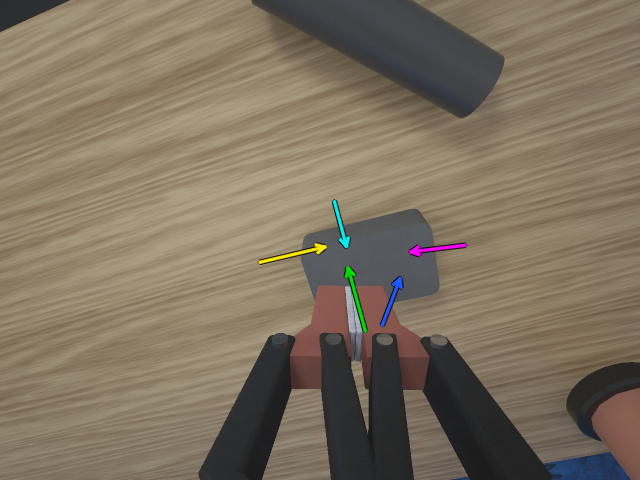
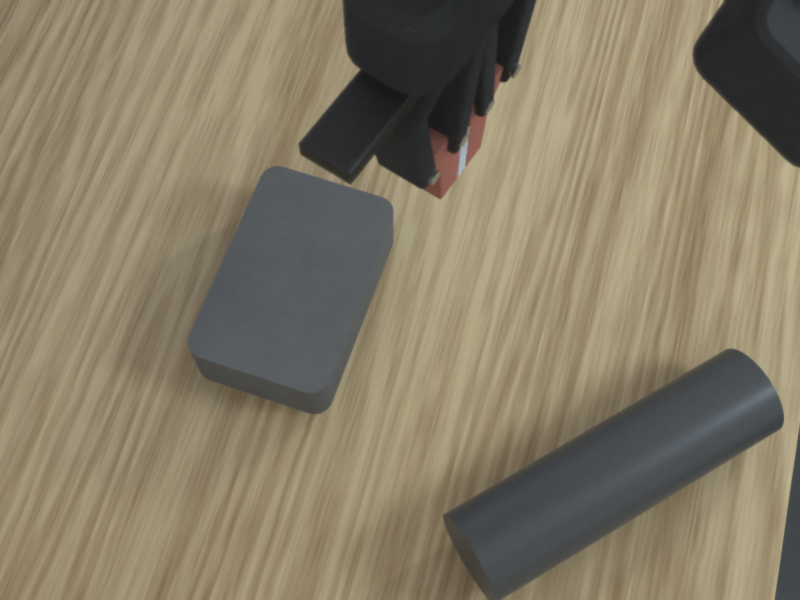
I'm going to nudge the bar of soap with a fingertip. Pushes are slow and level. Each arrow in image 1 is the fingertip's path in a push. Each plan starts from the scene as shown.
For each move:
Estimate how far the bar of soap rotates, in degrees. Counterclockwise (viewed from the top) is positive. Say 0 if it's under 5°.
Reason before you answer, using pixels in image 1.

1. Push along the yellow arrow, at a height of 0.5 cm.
Center of mass: (369, 263)
Path: (260, 262) to (324, 247)
Looking along the push, its line passes 1.8 cm left of the center of mass.
Pushing on the left turns it clockwise.
Answer: -15

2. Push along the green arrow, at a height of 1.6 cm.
Center of mass: (369, 263)
Path: (365, 331) to (348, 268)
Looking along the push, its line passes 1.6 cm left of the center of mass.
Pushing on the left turns it clockwise.
Answer: -26
